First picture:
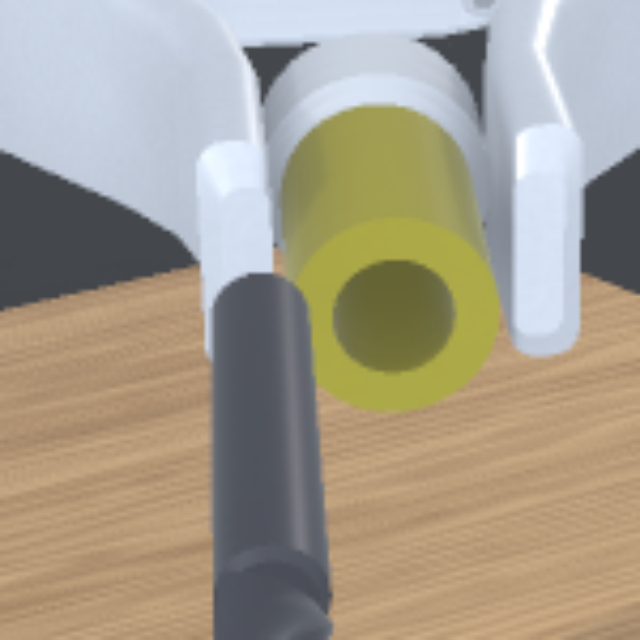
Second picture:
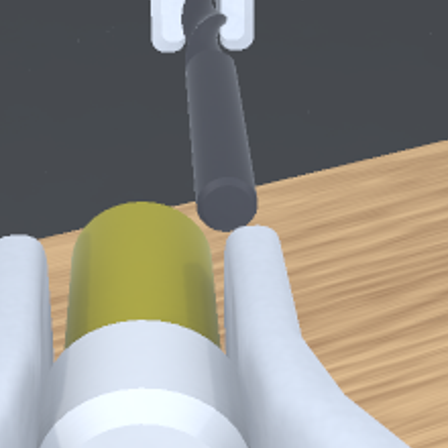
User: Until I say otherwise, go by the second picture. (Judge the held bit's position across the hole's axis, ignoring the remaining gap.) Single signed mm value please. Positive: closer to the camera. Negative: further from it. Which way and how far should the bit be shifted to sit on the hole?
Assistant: -3

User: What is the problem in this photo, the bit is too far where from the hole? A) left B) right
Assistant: B

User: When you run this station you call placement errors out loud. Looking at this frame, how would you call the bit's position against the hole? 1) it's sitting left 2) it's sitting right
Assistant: 2
